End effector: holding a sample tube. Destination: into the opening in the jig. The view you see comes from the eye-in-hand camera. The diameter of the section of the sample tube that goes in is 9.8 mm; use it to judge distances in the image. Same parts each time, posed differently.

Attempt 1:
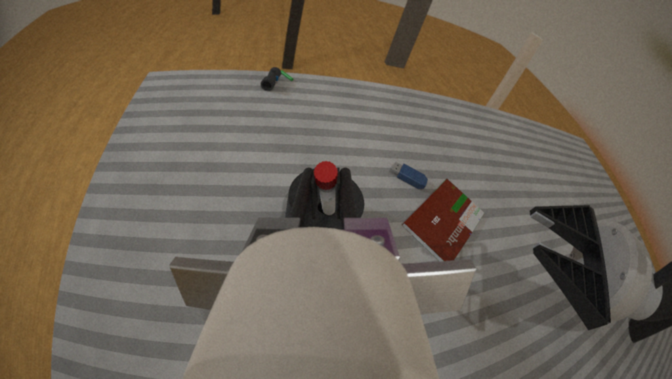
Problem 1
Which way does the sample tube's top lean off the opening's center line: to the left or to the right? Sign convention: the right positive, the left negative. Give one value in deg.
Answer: -7
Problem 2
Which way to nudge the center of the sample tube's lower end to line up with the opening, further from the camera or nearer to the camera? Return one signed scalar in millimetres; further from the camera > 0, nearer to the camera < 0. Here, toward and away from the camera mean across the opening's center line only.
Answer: 1.4
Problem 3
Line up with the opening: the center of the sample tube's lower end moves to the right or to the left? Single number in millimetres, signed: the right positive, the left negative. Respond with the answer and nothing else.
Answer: -3.7
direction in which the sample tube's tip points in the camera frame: [0.00, 0.33, 0.94]

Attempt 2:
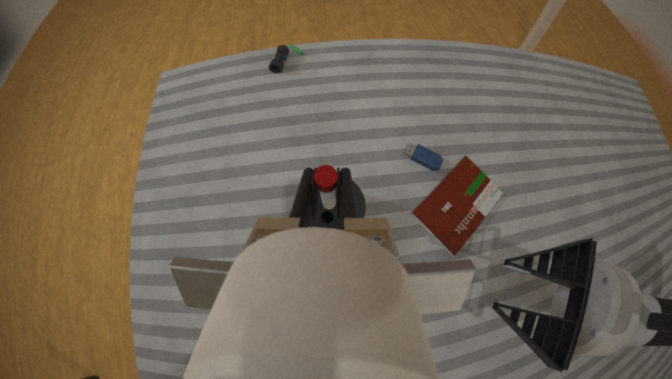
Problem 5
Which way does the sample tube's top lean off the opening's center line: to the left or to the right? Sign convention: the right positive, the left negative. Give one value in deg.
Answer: 0
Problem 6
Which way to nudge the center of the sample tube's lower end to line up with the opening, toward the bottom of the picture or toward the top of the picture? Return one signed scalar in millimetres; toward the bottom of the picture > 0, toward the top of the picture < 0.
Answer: 4.2
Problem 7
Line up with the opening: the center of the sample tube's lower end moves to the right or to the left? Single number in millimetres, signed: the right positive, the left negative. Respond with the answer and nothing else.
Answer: -2.0
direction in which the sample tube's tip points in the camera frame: [0.00, 0.24, 0.97]

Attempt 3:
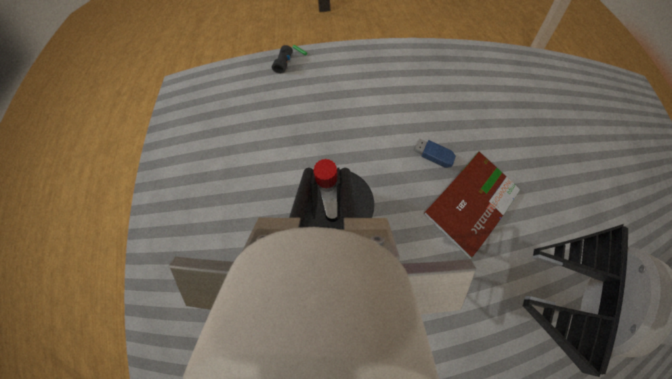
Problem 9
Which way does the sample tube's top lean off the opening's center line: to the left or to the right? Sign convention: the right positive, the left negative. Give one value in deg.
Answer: 0
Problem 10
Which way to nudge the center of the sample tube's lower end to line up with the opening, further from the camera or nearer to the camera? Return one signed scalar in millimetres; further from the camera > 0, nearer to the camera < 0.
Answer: 0.1
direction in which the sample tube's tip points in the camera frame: [0.04, 0.39, 0.92]

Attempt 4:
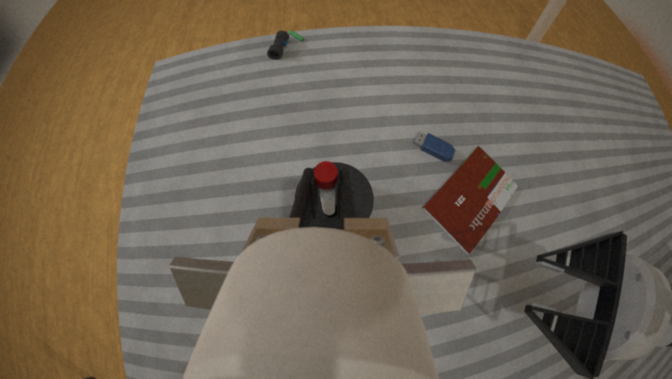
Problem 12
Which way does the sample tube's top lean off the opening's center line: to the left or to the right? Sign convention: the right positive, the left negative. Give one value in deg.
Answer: 0
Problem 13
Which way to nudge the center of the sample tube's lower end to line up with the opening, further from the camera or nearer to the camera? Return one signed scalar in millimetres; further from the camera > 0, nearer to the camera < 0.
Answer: -1.1
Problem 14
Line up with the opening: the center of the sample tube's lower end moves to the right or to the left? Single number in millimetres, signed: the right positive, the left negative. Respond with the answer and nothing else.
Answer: 1.5
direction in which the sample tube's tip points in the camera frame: [0.00, 0.33, 0.94]
